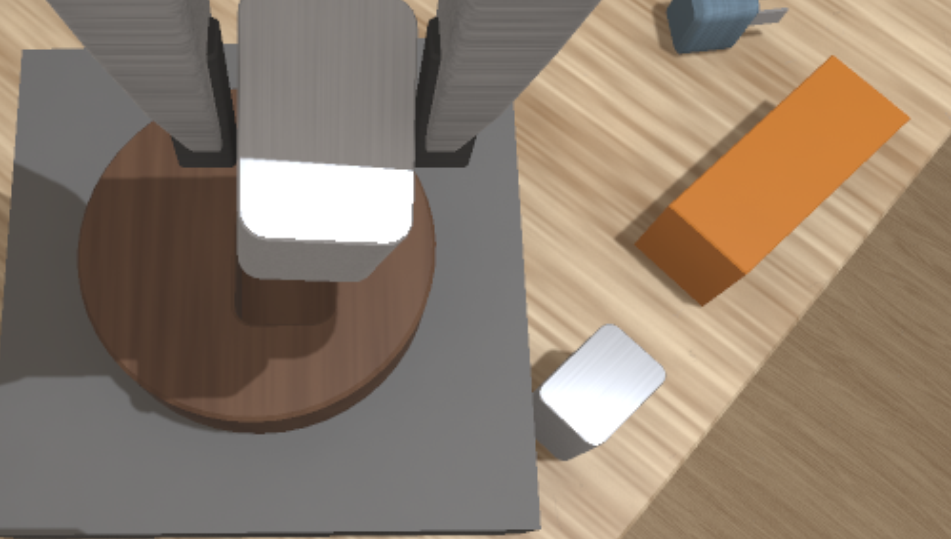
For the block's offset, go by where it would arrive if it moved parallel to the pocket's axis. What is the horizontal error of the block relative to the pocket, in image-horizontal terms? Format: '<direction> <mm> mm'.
right 9.3 mm
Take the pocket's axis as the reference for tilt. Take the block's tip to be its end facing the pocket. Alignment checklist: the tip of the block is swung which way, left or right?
left
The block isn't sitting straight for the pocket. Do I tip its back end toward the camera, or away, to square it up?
Away
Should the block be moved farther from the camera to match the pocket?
Yes
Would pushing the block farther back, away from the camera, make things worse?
No
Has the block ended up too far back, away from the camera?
No
